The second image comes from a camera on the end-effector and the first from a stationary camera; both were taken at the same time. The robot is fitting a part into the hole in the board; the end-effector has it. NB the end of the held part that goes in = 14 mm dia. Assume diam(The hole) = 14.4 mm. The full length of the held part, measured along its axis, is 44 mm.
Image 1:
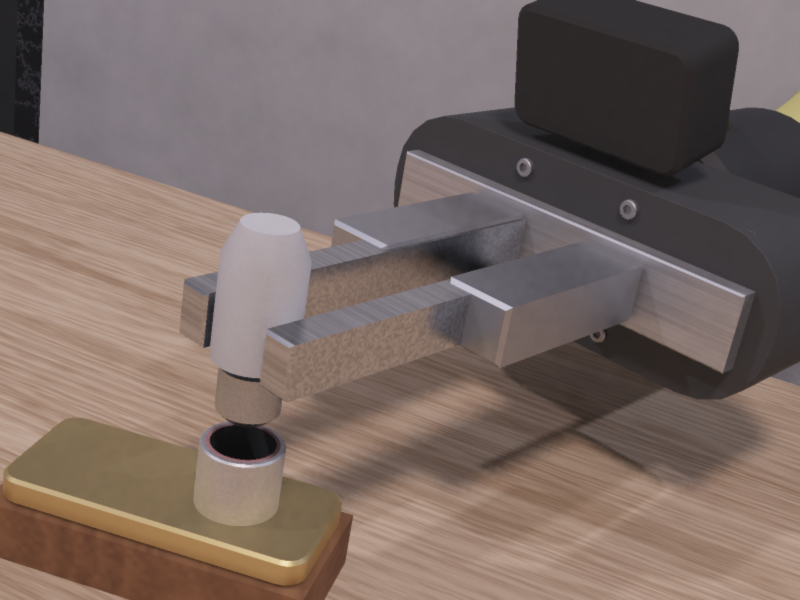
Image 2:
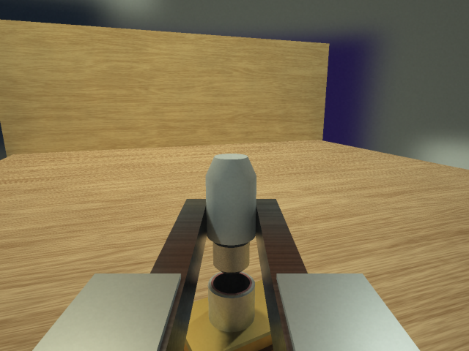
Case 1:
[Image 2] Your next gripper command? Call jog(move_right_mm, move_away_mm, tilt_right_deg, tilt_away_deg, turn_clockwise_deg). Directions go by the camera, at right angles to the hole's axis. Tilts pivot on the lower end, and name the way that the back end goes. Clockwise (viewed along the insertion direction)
jog(0.1, 0.0, 0, 0, 0)
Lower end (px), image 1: (246, 415)
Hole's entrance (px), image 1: (243, 442)
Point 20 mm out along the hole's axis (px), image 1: (253, 359)
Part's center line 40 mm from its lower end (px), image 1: (268, 240)
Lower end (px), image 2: (231, 267)
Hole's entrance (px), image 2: (231, 282)
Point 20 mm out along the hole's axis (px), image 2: (231, 235)
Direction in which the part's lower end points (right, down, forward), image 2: [0.00, 0.97, 0.24]
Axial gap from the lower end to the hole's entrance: 6.6 mm
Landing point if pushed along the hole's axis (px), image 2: (231, 282)
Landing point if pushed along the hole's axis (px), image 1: (243, 442)
